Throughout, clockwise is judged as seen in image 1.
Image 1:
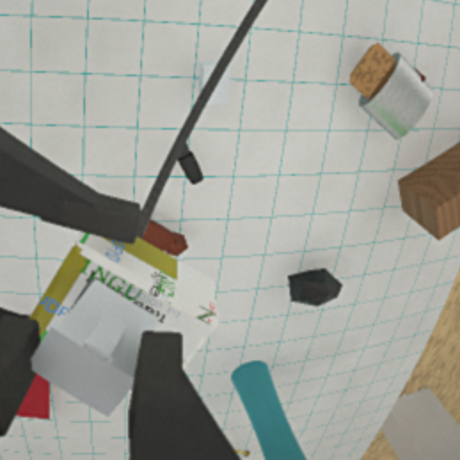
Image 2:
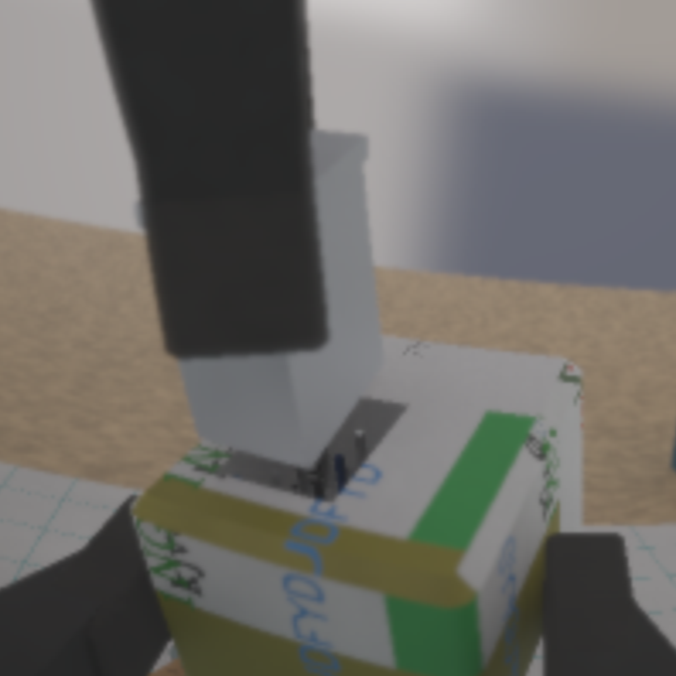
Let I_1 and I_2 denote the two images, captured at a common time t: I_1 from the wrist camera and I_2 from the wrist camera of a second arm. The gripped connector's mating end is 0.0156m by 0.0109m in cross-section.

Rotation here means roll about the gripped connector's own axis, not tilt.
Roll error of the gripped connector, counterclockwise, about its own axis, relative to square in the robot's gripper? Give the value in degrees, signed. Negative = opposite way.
-29
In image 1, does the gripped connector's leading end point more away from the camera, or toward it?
away
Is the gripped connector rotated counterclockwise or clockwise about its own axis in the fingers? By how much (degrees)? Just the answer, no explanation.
clockwise, 29°
